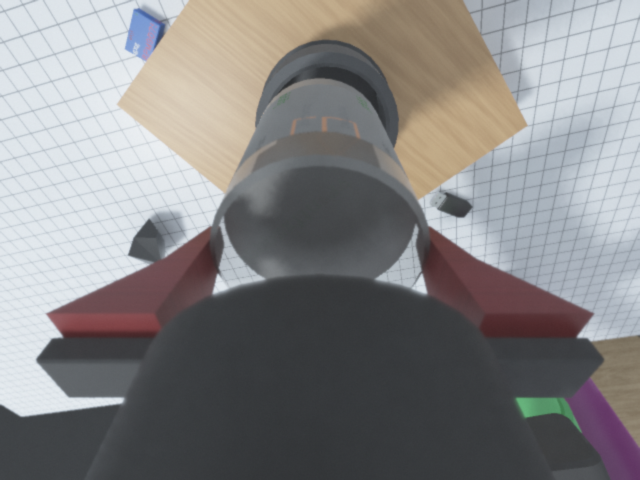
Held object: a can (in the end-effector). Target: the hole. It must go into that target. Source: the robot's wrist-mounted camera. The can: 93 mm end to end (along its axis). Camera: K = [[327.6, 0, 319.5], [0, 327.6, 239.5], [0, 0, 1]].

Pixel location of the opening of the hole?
(326, 133)
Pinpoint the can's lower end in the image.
(319, 145)
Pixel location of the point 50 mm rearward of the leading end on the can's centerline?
(319, 191)
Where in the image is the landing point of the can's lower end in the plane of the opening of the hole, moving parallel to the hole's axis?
(319, 130)
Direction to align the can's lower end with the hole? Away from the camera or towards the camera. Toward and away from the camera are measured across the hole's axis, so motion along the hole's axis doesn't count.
Away
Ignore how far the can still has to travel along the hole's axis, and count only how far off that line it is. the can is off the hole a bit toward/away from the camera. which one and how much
toward, 1.9 mm
